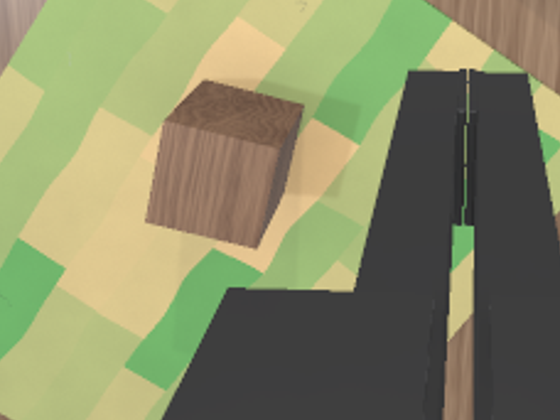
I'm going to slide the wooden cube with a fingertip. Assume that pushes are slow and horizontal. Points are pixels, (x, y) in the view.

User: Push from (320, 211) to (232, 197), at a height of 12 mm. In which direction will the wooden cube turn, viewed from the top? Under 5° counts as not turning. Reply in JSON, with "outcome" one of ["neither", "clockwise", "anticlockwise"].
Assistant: {"outcome": "clockwise"}
